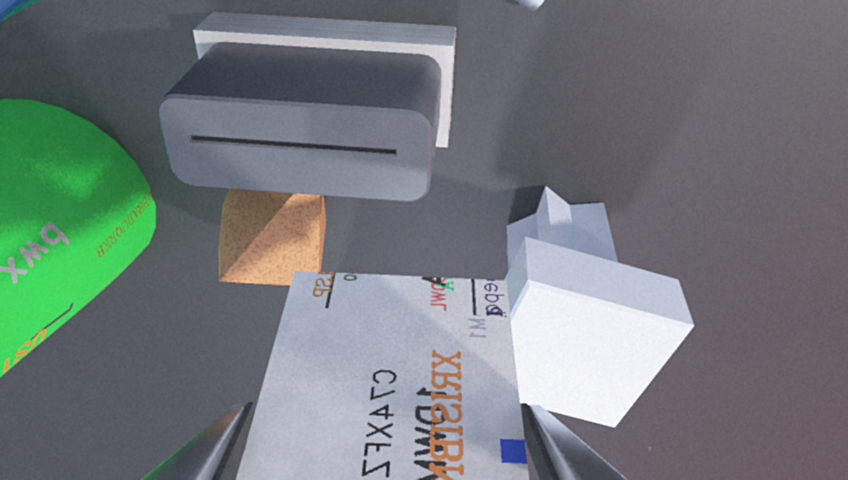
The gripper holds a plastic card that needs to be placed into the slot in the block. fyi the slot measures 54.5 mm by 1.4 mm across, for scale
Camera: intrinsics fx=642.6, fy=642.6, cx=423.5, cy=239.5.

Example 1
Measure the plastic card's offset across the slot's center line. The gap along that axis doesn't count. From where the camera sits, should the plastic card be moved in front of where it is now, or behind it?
in front
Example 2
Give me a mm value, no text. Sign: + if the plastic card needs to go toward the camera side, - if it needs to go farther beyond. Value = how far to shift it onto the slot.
13
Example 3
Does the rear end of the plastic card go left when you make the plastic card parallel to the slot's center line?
yes
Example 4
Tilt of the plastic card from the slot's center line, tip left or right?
left
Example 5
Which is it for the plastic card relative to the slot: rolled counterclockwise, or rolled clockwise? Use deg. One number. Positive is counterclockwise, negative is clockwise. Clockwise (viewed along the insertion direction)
-1
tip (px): (400, 276)
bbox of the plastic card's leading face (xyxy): [300, 270, 500, 282]
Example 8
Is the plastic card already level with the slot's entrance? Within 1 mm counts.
no
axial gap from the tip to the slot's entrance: 21 mm
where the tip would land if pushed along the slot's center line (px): (409, 227)
